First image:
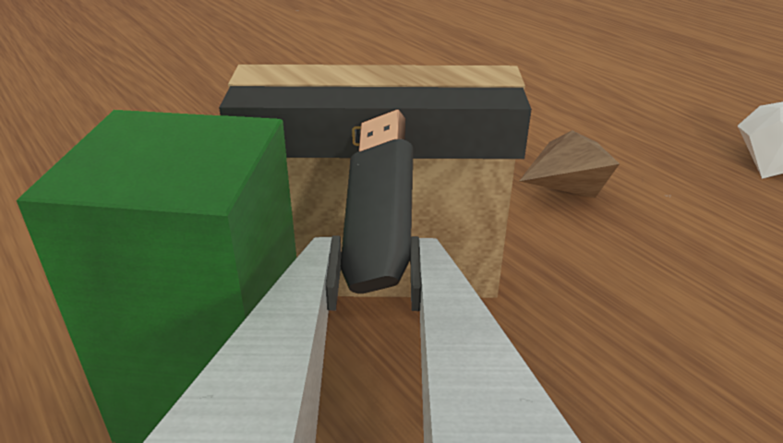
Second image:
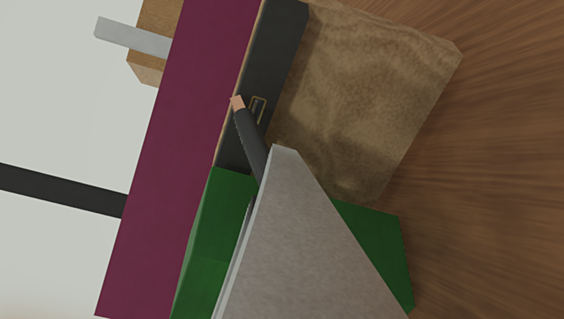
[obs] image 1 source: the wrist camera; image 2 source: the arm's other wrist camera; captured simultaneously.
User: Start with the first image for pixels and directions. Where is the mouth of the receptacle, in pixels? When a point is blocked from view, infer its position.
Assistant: (375, 136)
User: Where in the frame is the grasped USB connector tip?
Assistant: (383, 120)
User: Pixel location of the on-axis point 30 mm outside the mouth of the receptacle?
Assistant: (372, 191)
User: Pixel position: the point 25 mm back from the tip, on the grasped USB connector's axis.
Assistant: (379, 191)
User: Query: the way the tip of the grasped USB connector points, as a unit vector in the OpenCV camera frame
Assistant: [0.04, -0.82, 0.57]
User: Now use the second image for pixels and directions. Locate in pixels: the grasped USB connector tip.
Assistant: (238, 107)
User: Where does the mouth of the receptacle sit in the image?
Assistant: (255, 111)
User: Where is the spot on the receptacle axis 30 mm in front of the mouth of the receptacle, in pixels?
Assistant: (250, 152)
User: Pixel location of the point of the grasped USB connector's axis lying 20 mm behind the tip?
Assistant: (251, 138)
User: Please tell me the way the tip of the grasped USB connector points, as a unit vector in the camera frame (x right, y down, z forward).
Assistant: [-0.30, -0.66, 0.69]
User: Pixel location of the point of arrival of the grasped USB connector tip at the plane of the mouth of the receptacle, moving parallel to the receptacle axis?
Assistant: (239, 101)
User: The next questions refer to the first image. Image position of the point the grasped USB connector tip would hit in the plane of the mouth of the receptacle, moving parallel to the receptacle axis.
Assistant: (383, 112)
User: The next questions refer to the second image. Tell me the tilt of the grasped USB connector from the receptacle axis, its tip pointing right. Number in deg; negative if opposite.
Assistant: -19.5
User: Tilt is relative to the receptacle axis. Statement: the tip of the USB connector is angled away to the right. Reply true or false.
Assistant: false
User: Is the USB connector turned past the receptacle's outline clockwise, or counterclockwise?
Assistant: counterclockwise
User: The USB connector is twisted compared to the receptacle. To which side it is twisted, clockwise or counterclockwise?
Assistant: Counterclockwise
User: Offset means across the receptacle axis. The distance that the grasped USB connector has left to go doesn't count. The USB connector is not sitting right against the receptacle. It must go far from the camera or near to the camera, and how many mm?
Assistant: Far from the camera, by 3.5 mm.
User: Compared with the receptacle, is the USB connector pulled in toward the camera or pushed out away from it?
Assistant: Pulled in
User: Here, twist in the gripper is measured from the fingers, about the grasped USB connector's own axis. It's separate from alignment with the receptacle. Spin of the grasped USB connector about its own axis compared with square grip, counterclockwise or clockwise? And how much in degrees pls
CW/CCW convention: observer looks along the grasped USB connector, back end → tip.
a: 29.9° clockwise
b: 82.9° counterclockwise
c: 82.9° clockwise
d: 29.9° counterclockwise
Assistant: d
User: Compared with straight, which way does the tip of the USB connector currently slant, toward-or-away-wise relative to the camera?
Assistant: Toward the camera
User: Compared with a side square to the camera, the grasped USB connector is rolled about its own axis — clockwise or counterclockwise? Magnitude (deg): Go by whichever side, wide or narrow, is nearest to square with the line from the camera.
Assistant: 5.0° clockwise
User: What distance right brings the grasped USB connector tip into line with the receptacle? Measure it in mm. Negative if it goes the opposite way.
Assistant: +7.0
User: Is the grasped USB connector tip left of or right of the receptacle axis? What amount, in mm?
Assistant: 7.0 mm left
